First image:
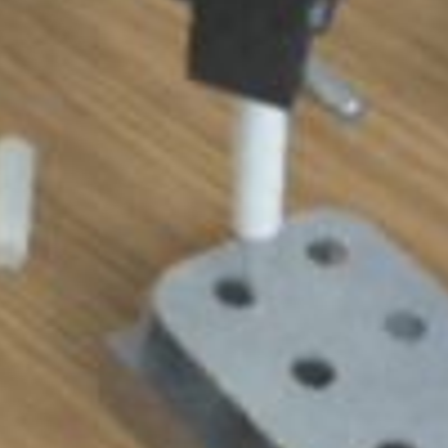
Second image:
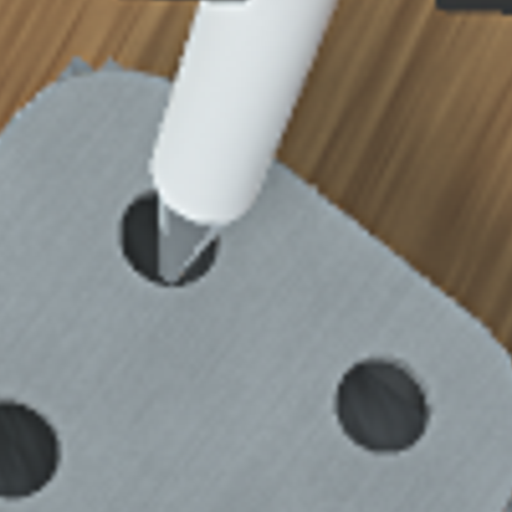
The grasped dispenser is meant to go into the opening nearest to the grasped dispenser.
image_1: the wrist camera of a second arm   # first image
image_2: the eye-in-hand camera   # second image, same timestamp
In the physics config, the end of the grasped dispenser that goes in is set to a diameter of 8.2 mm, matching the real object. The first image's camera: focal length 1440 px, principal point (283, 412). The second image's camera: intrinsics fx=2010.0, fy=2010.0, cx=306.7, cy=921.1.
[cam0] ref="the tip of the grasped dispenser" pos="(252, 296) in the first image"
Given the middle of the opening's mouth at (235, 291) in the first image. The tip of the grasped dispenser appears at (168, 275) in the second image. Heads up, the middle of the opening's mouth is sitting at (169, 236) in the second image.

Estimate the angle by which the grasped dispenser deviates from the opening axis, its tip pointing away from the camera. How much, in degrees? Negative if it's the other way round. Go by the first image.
-5
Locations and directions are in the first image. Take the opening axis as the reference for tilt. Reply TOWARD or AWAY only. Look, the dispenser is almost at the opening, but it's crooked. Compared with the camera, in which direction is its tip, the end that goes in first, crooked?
TOWARD
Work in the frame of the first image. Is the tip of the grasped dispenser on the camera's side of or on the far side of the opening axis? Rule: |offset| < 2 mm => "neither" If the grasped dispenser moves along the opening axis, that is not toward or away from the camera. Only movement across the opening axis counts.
neither
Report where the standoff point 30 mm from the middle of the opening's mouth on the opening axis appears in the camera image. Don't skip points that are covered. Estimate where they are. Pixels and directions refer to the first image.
(258, 186)
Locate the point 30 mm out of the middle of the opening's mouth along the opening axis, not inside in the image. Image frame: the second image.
(210, 112)
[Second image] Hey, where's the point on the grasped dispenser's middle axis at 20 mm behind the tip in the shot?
(207, 168)
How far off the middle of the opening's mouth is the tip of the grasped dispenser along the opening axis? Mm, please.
0 mm
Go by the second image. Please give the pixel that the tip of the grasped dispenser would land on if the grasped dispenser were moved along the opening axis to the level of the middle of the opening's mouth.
(168, 276)
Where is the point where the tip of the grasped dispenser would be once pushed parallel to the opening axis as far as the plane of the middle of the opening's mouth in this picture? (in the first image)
(252, 297)
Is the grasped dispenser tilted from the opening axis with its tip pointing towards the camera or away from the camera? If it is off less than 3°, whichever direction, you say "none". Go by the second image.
towards
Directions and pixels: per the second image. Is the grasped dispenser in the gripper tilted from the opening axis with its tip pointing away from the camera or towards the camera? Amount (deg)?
towards, 10°
